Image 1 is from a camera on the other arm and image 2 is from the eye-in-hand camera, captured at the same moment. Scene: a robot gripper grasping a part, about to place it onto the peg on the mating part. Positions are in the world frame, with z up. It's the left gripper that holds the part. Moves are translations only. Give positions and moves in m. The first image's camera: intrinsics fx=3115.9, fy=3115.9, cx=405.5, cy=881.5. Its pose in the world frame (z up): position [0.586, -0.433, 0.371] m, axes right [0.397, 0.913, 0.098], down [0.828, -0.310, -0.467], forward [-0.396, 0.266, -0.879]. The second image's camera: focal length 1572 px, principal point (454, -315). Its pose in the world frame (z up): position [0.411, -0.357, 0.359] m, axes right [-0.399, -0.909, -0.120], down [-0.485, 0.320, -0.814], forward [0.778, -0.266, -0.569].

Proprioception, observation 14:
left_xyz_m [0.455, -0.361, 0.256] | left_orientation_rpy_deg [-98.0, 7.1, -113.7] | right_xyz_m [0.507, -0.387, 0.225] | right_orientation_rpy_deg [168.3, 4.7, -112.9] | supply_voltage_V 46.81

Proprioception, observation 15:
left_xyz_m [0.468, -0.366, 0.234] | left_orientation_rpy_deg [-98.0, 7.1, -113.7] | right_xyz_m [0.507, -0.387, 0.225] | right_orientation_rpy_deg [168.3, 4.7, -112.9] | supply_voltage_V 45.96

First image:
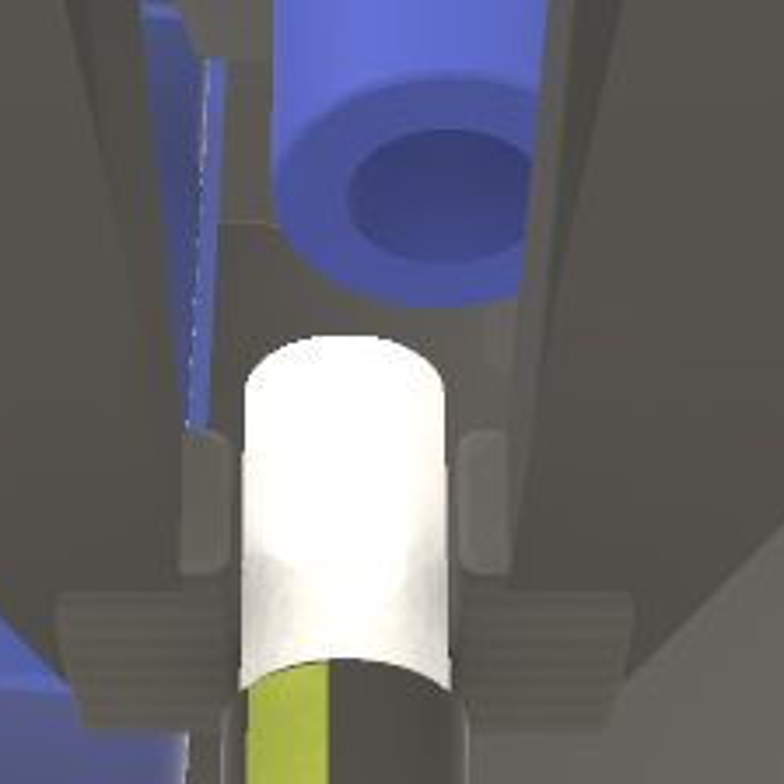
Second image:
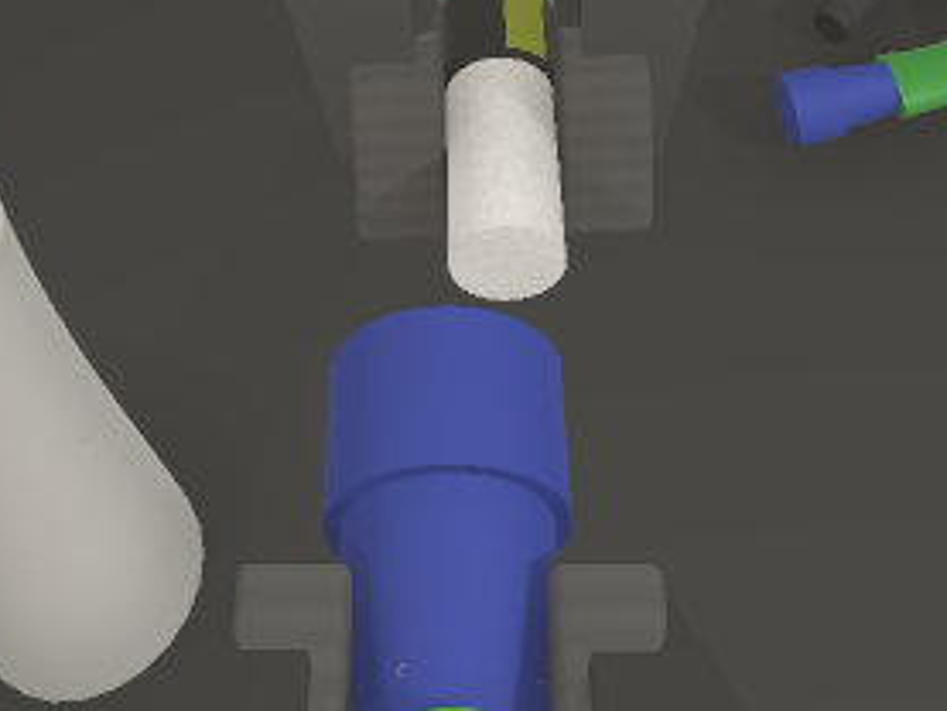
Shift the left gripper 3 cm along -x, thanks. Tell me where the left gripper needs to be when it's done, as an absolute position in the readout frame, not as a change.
[0.438, -0.366, 0.234]
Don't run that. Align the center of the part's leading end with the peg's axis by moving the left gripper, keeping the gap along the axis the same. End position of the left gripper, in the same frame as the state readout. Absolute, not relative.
[0.466, -0.371, 0.231]
